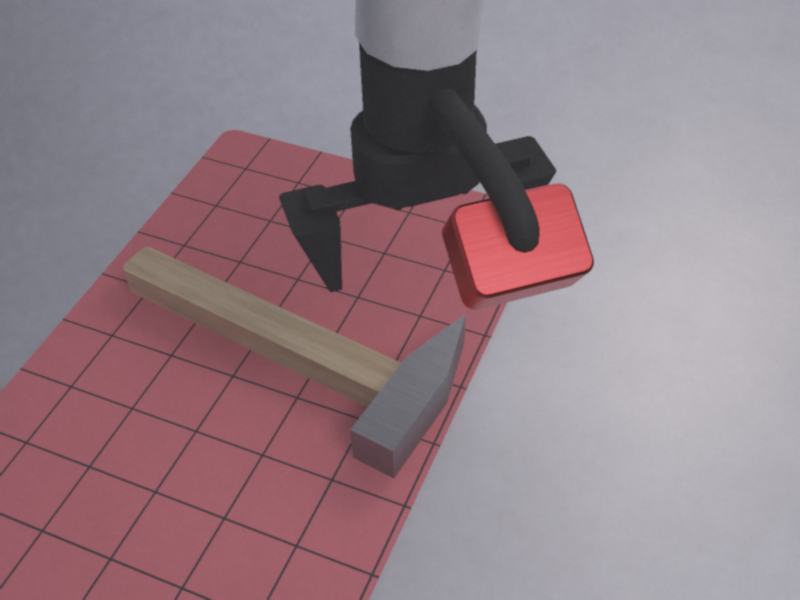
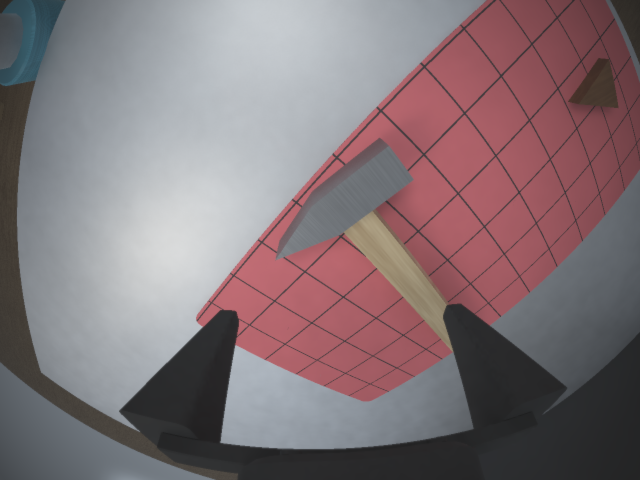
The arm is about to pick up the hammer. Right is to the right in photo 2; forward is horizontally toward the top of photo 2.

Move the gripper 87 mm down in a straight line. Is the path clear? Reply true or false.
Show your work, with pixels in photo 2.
Path of the gripper's tip: [344, 317] to [333, 221]
Height above the table: 120 mm to 33 mm
Nothing is in the way.
Answer: true
